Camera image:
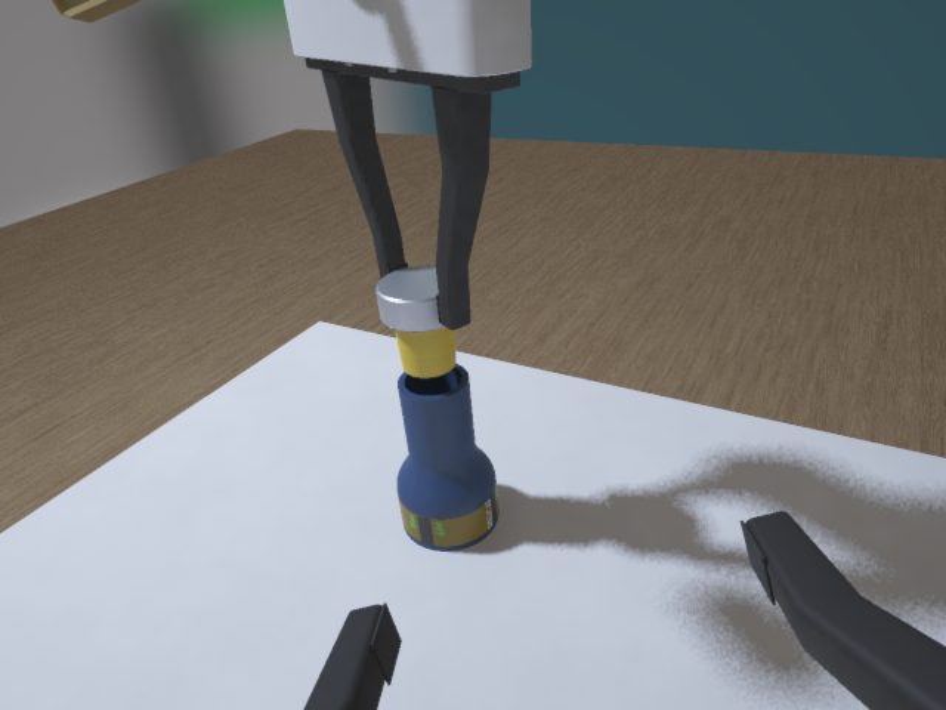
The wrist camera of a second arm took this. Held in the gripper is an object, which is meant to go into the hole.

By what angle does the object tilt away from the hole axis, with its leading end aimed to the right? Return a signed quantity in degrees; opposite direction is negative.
0
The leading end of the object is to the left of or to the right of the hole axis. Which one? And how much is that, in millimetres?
left, 1 mm
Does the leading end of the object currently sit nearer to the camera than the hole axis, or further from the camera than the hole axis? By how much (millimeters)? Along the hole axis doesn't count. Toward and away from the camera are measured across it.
nearer, 1 mm
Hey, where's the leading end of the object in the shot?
[429, 363]
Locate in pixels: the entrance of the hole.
[433, 379]
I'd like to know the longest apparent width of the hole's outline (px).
58 px
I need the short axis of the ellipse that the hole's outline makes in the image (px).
31 px
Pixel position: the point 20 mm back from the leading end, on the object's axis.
[425, 327]
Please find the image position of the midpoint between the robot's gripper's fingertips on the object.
[424, 305]
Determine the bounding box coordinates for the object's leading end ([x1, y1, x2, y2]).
[402, 349, 456, 377]
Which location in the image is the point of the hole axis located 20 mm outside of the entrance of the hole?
[428, 345]
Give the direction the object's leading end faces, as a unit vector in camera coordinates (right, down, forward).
[0.07, 0.86, 0.51]
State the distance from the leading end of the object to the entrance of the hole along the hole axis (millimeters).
10 mm
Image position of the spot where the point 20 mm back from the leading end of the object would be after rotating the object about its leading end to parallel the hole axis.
[424, 327]
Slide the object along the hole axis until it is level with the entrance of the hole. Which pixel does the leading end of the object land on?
[431, 380]
